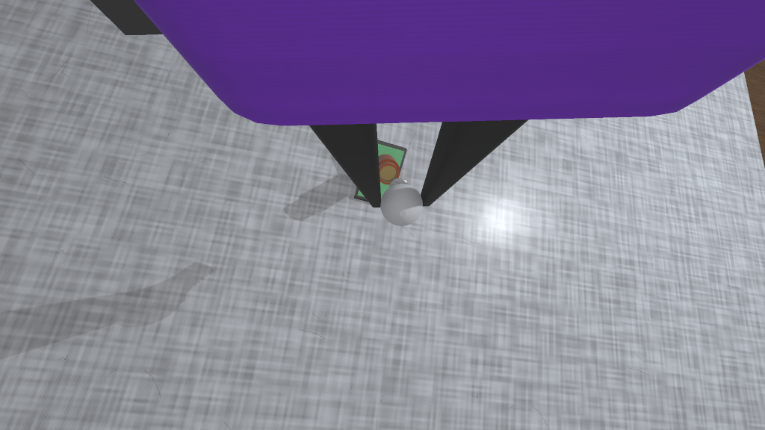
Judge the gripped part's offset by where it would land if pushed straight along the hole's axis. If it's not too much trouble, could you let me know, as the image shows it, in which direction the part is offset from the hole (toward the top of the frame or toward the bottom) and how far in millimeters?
Toward the top of the frame, 1.4 mm
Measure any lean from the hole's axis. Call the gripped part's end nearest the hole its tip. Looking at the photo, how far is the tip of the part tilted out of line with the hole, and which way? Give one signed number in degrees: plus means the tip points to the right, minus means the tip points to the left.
2.1°
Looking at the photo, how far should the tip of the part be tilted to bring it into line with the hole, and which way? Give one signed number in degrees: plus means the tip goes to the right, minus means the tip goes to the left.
-2.1°
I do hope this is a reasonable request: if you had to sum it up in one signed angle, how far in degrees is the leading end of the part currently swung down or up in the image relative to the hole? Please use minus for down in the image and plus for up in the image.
+8.1°
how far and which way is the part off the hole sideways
3.0 mm right
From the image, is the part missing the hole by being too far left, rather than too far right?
No
